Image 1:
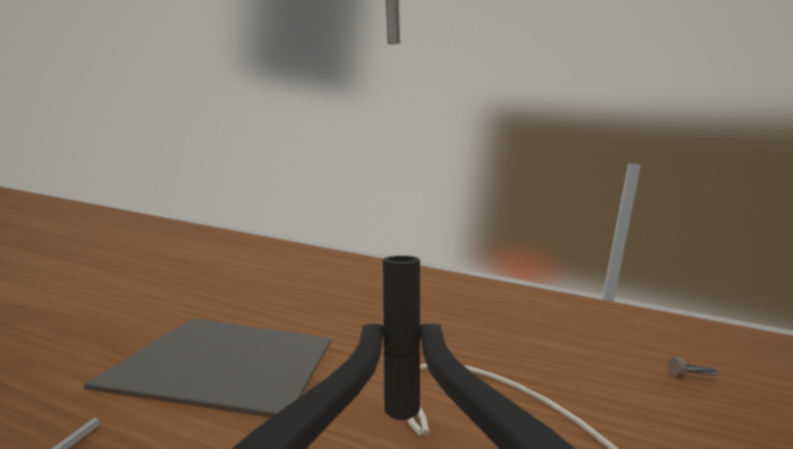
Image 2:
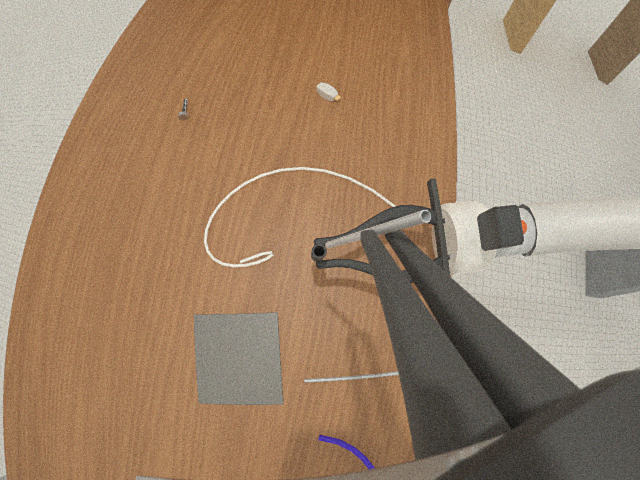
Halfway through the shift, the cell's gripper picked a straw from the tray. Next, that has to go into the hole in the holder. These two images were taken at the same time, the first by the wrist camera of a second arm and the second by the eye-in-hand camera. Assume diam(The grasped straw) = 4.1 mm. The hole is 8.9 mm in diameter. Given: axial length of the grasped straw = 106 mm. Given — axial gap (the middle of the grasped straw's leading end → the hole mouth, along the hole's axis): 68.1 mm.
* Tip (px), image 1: [393, 43]
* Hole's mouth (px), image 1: [401, 258]
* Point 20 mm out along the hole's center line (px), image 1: [401, 199]
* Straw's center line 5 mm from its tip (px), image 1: [393, 25]
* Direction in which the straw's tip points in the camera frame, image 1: [0.04, 0.94, 0.35]
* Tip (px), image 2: [328, 244]
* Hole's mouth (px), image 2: [319, 251]
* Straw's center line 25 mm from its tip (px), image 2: [342, 240]
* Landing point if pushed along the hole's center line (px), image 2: [323, 253]
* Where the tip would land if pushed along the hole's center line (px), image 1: [395, 260]
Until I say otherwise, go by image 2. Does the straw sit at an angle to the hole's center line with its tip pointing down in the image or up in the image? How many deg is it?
Up, 1°
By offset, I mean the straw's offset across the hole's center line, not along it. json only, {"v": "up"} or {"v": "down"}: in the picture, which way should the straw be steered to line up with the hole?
{"v": "up"}
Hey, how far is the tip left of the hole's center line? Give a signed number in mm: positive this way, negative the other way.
-3
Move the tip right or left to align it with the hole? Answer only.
Left
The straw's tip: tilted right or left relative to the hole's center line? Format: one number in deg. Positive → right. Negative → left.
-13
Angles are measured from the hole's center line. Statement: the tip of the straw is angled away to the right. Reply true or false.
false
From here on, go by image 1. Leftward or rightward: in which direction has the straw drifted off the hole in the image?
Leftward
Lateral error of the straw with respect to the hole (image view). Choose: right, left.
Left
